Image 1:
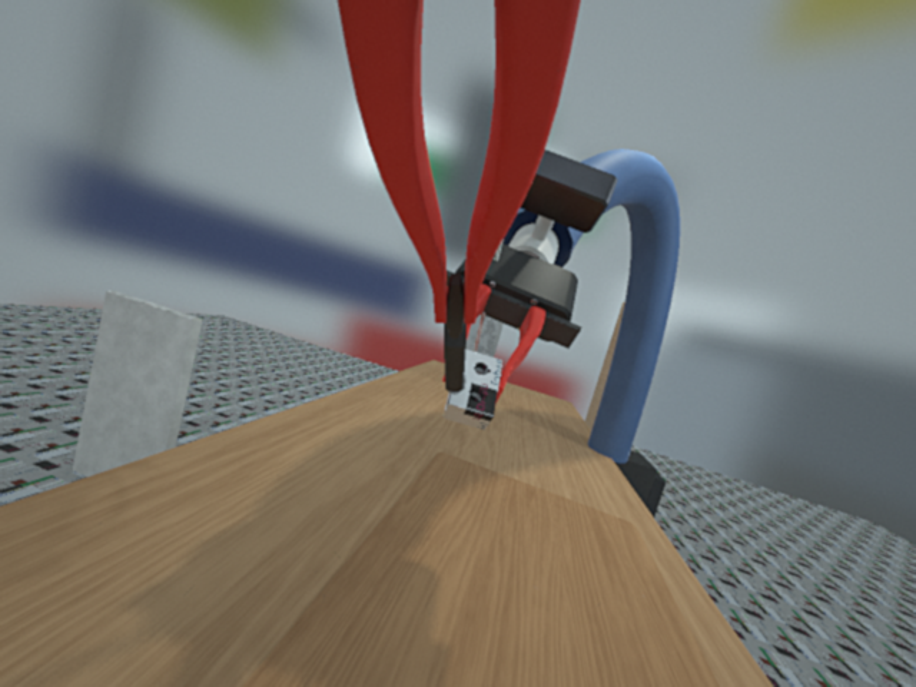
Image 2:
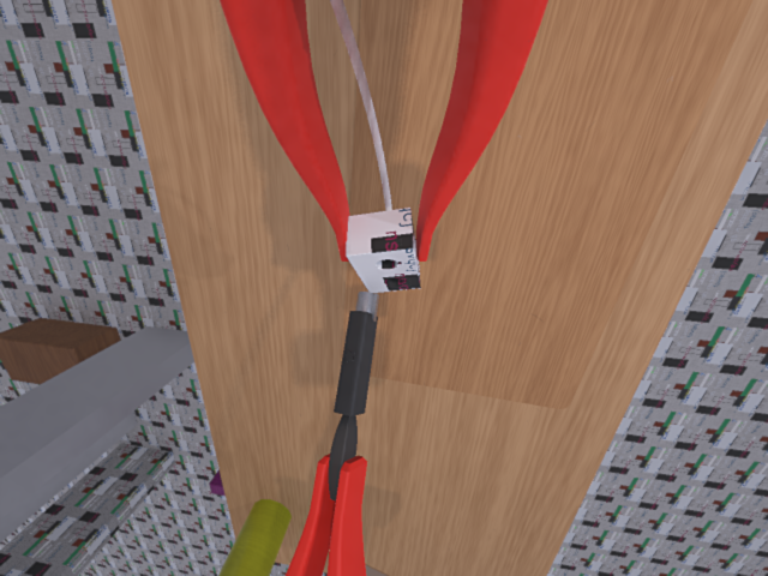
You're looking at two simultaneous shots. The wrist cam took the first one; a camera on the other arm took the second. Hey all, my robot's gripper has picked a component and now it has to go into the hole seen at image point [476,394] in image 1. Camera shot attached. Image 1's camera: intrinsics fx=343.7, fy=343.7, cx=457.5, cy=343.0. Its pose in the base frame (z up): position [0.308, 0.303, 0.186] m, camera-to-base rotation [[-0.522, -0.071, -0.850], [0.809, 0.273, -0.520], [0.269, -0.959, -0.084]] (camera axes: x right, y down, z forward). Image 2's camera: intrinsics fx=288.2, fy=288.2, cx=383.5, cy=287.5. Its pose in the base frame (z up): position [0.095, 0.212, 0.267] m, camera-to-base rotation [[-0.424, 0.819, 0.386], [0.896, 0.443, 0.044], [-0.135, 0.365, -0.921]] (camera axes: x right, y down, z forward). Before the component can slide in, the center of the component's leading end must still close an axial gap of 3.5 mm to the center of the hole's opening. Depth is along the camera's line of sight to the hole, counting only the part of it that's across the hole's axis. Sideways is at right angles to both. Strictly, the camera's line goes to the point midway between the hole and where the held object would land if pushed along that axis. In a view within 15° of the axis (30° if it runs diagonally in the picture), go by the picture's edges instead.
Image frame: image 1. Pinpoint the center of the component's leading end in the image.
[454, 387]

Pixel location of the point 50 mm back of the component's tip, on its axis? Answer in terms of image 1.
[455, 334]

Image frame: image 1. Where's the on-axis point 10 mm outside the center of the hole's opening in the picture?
[481, 385]

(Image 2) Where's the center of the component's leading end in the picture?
[367, 293]

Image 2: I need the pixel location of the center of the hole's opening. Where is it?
[393, 282]

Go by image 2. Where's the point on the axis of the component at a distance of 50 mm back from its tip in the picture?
[350, 409]

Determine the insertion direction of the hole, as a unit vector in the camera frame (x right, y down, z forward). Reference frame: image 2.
[-0.03, -0.92, 0.39]

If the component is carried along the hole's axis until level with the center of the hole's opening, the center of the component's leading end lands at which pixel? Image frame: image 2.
[367, 286]

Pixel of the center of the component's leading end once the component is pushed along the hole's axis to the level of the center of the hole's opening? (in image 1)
[453, 390]

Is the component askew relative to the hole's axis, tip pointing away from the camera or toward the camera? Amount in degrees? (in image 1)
away, 8°

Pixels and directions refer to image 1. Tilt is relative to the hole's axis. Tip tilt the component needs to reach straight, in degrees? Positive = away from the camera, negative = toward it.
-8°

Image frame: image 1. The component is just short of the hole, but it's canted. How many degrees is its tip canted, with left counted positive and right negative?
-9°

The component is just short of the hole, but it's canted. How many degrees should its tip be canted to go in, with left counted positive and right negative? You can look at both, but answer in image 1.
+9°

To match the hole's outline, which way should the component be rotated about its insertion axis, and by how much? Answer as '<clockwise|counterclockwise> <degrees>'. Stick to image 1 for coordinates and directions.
clockwise 12

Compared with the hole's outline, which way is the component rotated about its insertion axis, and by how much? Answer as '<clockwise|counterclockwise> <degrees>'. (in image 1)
counterclockwise 12

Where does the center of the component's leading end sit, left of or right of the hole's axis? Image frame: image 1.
left

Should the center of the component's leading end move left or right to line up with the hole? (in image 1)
right

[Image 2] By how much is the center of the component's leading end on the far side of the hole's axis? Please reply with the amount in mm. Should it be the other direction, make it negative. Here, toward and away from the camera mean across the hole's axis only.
4.4

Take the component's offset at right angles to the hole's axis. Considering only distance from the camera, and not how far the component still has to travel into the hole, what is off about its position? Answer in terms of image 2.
It is too far from the camera
